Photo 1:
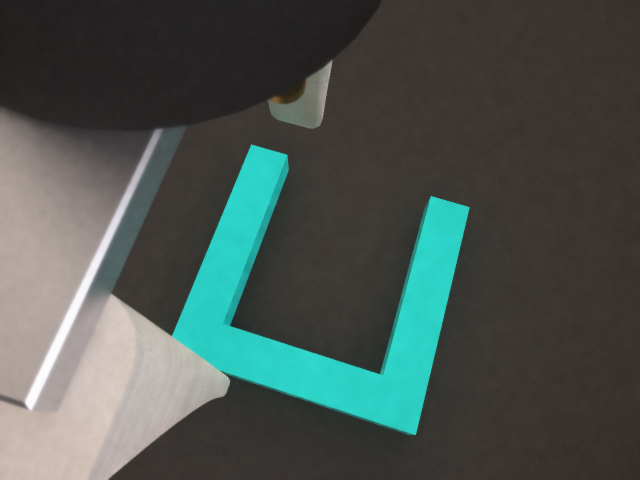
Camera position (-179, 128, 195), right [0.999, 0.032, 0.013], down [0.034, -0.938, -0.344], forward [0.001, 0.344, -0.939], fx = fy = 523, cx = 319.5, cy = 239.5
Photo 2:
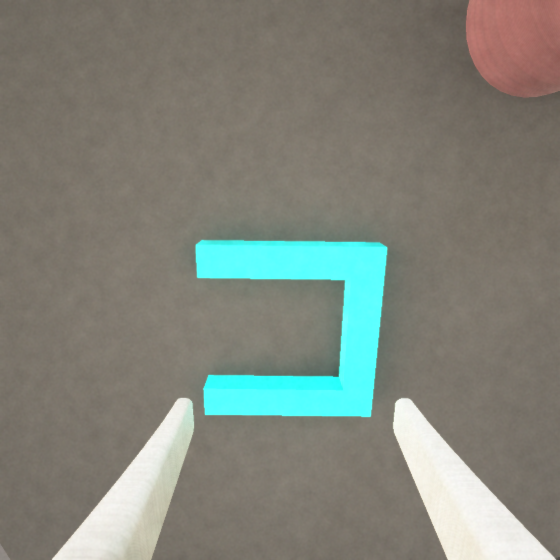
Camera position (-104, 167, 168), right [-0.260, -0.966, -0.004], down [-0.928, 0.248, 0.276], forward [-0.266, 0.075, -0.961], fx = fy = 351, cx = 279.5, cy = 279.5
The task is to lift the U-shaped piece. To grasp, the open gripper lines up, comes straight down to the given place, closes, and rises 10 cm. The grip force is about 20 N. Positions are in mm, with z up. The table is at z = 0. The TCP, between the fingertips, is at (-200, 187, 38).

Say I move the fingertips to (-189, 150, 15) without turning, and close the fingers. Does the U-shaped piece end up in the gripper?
No
